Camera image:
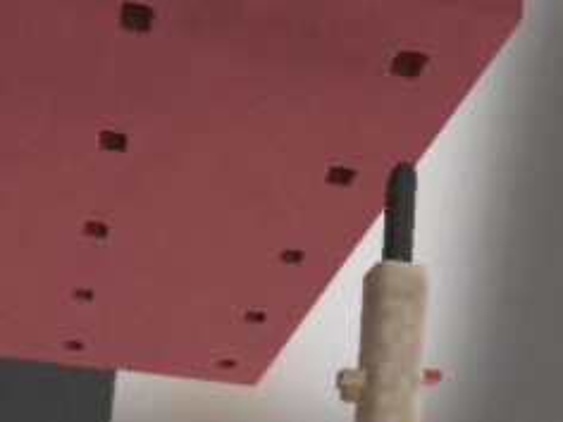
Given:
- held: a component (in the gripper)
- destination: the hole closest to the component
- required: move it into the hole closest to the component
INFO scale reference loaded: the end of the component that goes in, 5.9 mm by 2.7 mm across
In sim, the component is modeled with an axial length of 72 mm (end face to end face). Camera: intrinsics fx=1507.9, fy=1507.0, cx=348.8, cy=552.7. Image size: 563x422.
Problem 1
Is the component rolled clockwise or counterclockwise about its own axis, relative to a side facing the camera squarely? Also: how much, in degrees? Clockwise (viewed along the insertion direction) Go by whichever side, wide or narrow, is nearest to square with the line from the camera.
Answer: 13° clockwise
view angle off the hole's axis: 64°
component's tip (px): [402, 168]
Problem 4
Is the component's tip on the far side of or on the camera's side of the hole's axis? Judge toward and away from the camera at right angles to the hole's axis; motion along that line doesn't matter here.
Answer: far side
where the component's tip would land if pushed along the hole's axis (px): [407, 84]
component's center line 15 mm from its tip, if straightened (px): [394, 291]
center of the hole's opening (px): [406, 66]
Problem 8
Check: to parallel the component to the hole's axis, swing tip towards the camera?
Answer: no
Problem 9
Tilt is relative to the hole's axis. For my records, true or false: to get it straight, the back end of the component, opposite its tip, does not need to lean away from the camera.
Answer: True
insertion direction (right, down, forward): [0.07, -0.99, 0.14]
